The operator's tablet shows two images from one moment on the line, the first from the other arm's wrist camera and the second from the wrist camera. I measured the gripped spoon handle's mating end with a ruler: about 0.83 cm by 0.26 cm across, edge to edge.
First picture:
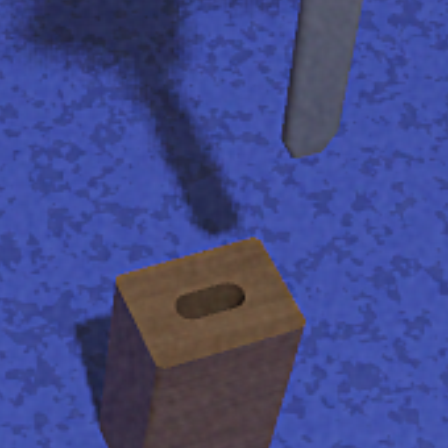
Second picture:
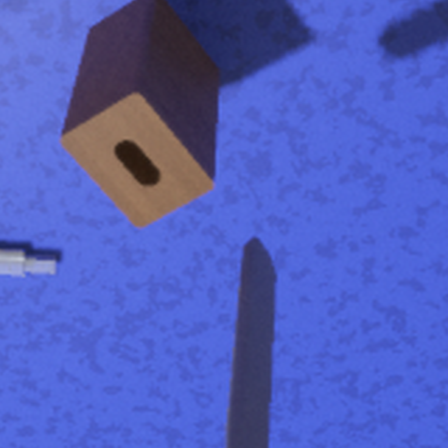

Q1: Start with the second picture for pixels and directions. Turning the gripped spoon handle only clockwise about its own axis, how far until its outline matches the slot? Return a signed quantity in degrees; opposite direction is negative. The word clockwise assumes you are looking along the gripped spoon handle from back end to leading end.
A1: -4
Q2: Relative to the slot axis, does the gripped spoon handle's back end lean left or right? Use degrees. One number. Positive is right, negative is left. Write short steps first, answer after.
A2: Leading end at (260, 248)
30 mm back along its center line: (251, 374)
If it were straight, that would be at (261, 383)
The difference has a component of 10.7 px left
At about 7.28 px/mm, that's 10.7 / 7.28 = 1.5 mm
Its back end leans asin(1.5 / 30) = 3° that way, so its leading end points right
So: -3
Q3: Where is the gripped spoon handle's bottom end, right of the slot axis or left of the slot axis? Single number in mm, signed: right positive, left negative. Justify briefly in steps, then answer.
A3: Leading end at (260, 248), slot at (137, 163)
Gap along the axis ≈ 11.2 mm
Pushed straight in, it lands at (260, 207)
Its miss has a component of 125.2 px right
Scale that way ≈ 6.04 px/mm
Offset = 125.2 / 6.04 = 20.7 mm
So: 20.7
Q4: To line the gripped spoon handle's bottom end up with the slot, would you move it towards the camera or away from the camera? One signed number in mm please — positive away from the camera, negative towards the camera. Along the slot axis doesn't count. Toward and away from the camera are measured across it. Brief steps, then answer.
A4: The second picture: leading end at (260, 248), slot at (137, 163)
The first picture: leading end at (306, 151), slot at (210, 300)
Let g be the gap along the axis, d the offset away from the second picture's camera, and s the offset to the right in the second picture
s ≈ 20.7 mm
In the second picture it looks 10.4 mm out along the axis: 0.56 g + 0.82 d - 0.08 s = 10.4
In the first picture it looks 9.0 mm across the axis (right is positive): 1.0 d + 0.09 s = 9.0
Solving: g = 11.1 mm, d = 7.1 mm
So: -7.1
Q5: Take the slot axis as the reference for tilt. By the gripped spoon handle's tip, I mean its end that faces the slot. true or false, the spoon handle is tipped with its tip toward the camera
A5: false
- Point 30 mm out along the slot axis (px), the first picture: (239, 155)
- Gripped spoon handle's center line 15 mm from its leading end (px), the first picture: (319, 77)
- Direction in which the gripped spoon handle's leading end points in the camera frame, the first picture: [0.02, 0.54, 0.84]
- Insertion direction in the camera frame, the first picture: [-0.05, 0.57, 0.82]
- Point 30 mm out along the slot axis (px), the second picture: (119, 281)
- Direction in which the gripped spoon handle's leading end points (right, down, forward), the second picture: [0.07, -0.53, 0.84]
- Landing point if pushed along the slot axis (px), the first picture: (293, 203)
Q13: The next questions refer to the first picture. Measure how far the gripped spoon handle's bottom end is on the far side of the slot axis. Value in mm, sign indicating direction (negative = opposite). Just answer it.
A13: 20.2
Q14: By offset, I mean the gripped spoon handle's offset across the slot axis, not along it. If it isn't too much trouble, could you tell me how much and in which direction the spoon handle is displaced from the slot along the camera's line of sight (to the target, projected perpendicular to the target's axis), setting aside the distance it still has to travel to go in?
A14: 20.2 mm away from the camera
